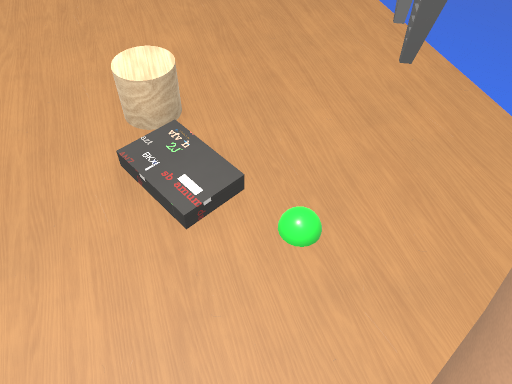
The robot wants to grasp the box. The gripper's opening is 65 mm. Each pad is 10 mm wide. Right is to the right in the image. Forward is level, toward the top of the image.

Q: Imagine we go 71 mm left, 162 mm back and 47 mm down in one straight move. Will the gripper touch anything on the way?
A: No.
